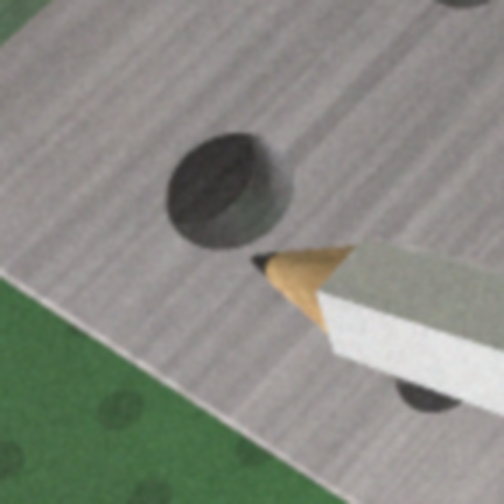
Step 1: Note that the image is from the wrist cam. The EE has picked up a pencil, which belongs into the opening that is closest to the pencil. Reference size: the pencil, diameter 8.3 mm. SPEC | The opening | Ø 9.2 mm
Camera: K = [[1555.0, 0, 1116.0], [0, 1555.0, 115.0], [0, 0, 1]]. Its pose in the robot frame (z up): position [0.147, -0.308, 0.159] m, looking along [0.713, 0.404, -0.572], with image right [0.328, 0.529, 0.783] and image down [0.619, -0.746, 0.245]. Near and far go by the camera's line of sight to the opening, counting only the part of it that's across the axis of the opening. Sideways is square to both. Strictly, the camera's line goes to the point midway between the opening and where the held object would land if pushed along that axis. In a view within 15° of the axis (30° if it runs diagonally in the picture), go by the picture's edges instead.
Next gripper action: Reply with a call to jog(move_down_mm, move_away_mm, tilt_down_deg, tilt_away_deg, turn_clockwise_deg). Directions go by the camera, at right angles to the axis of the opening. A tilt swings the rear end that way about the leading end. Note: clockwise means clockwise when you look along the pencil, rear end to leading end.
jog(-3.1, 1.8, 7, 6, 0)
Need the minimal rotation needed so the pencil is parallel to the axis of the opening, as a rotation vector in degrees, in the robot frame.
[6, 7, 0]
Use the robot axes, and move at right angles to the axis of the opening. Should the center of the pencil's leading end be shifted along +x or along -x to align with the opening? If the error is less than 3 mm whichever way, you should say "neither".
neither
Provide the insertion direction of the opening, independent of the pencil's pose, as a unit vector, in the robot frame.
[0.00, 0.00, -1.00]
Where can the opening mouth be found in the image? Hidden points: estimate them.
[231, 191]
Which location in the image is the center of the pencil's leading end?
[256, 259]
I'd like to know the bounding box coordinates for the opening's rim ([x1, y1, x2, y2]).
[165, 132, 294, 250]
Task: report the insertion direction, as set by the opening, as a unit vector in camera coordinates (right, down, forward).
[-0.78, -0.25, 0.57]
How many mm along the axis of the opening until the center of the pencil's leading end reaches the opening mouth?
11.6 mm
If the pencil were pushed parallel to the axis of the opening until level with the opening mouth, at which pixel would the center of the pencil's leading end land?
[183, 212]
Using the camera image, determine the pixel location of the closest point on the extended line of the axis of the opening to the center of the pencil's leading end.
[306, 236]
